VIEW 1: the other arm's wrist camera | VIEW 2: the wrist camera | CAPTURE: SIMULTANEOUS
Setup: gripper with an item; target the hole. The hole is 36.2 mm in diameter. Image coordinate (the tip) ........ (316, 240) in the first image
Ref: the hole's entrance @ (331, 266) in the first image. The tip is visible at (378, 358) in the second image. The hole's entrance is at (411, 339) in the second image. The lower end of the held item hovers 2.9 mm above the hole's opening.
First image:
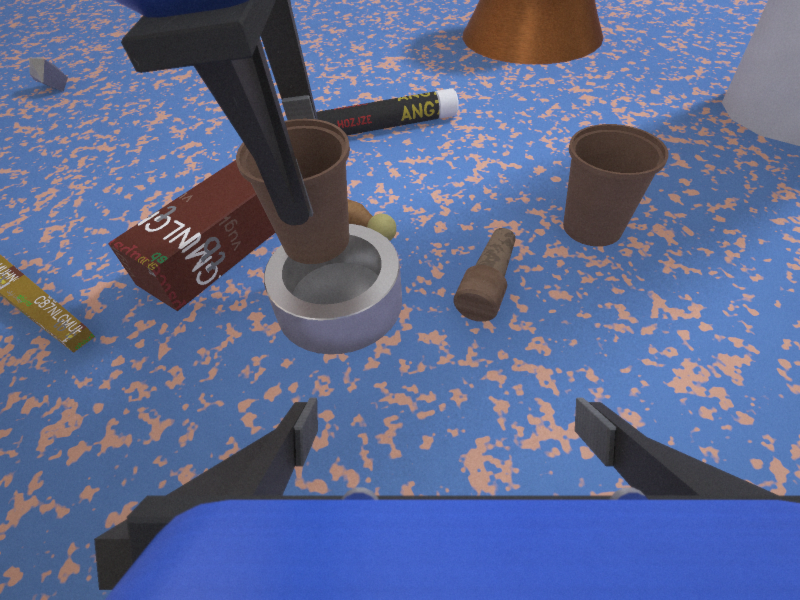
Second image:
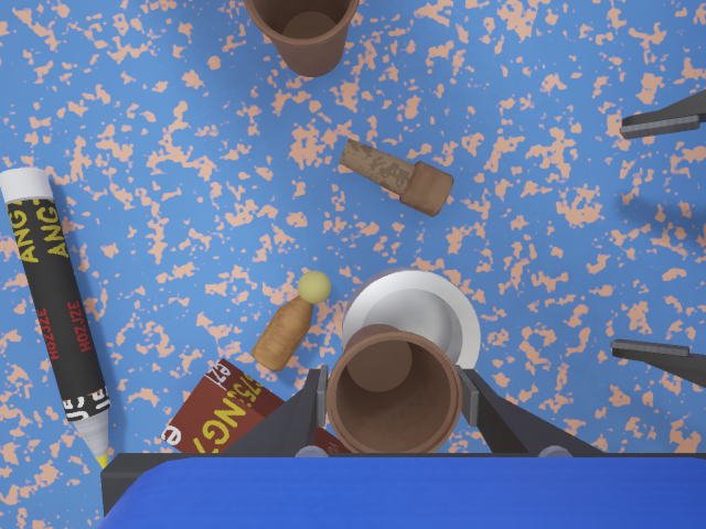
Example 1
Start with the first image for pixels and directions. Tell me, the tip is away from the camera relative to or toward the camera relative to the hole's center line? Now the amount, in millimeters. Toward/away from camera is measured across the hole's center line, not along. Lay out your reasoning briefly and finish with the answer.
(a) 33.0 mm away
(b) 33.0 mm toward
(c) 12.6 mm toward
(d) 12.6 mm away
The first image: tip at (316, 240), hole at (331, 266)
The second image: tip at (378, 358), hole at (411, 339)
Let g be the gap along the axis, d the offset away from the first image's camera, and s the offset to the right in the first image
s ≈ -3.3 mm
In the first image it looks 10.8 mm out along the axis: 0.73 g + 0.69 d + 0.01 s = 10.8
In the second image it looks -13.0 mm across the axis (right is positive): -0.94 d + 0.35 s = -13.0
Solving: g = 2.9 mm, d = 12.6 mm
Answer: d
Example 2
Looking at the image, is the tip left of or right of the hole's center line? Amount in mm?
left, 3.3 mm
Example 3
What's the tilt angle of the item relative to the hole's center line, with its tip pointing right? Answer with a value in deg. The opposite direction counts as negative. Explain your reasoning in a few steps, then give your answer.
Tip at (316, 240)
10 mm back along its center line: (311, 219)
If it were straight, that would be at (311, 219)
The difference has a component of 0.4 px left
At about 2.82 px/mm, that's 0.4 / 2.82 = 0.1 mm
Its back end leans asin(0.1 / 10) = 1° that way, so its tip points right
Answer: 1
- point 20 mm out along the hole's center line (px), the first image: (322, 223)
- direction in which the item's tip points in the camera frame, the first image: [0.06, 0.63, 0.77]
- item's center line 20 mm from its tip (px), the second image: (385, 376)
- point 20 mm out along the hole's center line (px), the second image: (420, 354)
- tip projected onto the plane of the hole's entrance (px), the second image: (378, 356)
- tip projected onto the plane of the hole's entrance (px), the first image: (317, 245)
